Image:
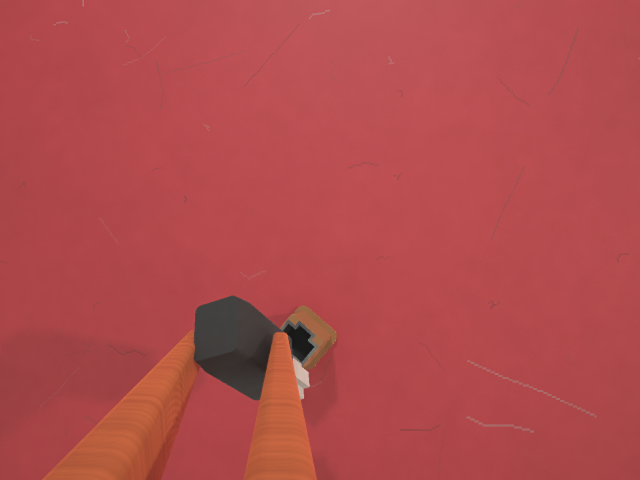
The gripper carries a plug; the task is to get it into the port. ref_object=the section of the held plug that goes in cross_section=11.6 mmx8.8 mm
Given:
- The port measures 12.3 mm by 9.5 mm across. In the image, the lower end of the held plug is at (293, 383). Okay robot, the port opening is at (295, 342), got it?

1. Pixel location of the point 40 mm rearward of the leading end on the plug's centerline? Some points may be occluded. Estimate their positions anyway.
(229, 337)
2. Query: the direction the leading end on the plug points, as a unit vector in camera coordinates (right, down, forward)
[0.40, 0.52, 0.76]
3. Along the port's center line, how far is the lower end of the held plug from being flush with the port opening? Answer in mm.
12.0 mm
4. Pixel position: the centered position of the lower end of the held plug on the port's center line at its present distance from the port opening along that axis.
(286, 347)
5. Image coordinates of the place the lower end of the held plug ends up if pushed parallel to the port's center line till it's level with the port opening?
(302, 376)
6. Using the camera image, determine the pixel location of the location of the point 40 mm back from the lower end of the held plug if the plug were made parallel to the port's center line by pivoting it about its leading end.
(254, 415)
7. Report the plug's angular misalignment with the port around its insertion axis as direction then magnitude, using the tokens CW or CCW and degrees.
CW 35.0
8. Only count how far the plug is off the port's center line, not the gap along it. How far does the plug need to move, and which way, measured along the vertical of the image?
11.6 mm toward the top
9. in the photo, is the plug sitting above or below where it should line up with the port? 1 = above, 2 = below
2
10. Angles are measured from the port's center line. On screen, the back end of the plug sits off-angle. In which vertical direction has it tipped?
Up
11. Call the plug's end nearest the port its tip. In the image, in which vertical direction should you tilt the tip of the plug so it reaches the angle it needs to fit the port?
Up
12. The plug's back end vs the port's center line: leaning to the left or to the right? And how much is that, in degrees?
left, 13.2°
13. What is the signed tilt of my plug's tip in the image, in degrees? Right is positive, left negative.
13.2°
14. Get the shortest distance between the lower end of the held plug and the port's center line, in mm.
11.9 mm
